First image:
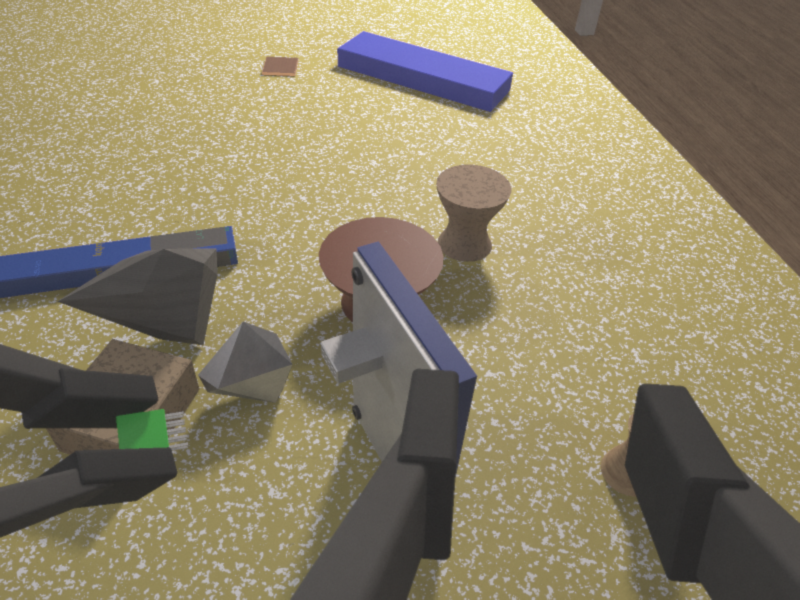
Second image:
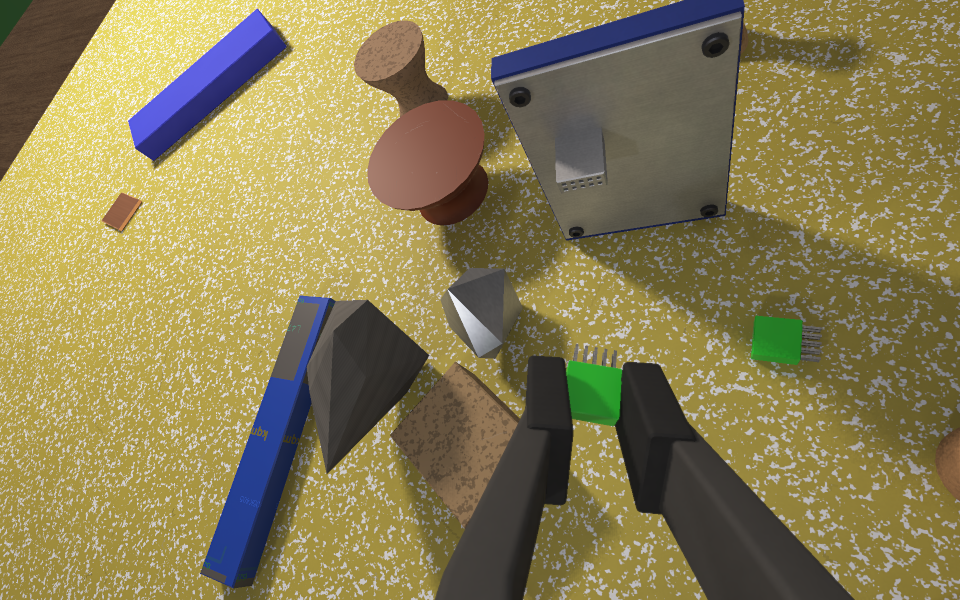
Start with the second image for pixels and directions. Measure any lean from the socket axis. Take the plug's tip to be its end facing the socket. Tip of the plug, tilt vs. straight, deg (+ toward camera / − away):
-8.5°
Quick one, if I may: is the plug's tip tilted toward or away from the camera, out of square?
Away
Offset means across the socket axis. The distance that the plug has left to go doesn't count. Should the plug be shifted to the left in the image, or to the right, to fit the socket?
It should be shifted to the left.
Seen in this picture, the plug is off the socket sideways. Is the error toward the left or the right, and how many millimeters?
Toward the right, 1.4 mm
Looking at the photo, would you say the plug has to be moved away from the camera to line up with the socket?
No
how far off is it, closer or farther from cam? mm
farther, 8.1 mm
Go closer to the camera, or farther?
Closer.
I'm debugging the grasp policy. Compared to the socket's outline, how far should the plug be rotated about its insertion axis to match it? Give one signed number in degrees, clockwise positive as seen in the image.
-18.6°
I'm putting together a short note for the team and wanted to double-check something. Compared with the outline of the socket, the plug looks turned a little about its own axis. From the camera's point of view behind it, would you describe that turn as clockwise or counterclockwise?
Clockwise
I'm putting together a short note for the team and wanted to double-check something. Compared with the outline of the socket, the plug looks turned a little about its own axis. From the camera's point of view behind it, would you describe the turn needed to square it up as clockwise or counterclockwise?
Counterclockwise
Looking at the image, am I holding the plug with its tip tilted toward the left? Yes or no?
No
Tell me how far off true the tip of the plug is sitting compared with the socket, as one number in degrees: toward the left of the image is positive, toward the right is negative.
-7.4°
